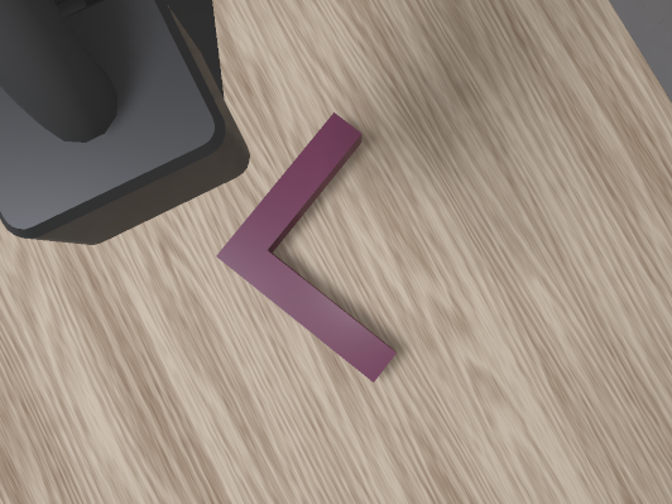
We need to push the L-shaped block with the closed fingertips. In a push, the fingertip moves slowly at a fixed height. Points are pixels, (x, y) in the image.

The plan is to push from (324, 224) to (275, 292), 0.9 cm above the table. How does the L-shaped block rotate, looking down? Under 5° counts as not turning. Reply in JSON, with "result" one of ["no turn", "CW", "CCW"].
{"result": "no turn"}
